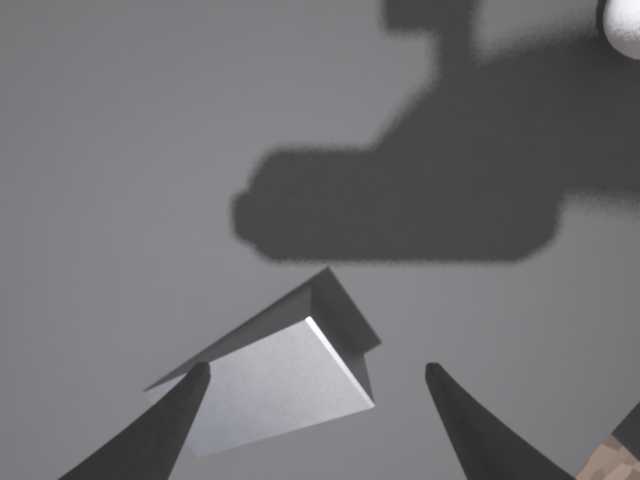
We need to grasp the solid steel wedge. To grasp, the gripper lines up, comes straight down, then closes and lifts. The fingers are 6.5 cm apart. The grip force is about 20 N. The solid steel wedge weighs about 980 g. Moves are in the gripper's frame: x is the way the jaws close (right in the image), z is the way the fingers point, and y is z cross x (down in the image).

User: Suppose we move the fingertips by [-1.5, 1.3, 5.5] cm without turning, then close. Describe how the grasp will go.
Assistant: It slips out as the fingers close.

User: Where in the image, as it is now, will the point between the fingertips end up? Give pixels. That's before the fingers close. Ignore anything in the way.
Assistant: [285, 330]

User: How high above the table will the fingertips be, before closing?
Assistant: 2.8 cm

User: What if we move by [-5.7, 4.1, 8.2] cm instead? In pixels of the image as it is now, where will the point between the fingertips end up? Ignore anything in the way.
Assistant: [207, 358]

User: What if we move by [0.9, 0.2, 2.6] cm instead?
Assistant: [342, 339]

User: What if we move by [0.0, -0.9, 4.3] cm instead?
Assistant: [318, 292]

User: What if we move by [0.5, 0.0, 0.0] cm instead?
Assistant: [333, 371]

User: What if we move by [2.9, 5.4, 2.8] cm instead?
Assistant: [389, 455]

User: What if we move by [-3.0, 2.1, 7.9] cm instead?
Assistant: [257, 324]
